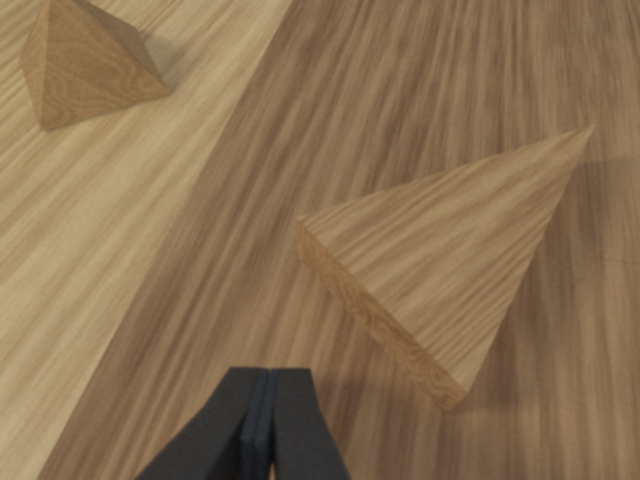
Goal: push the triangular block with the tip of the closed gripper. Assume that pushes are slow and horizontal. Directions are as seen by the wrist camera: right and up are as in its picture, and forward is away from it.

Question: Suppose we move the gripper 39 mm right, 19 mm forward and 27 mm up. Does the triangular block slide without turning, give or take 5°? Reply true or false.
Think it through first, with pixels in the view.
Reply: The push goes from (270, 391) to (407, 280).
In the view, it goes mostly right.
The center of mass is at (451, 247).
The push's line passes through the center of mass.
Pushing right, through the center of mass, slides it with almost no turn.
Answer: true
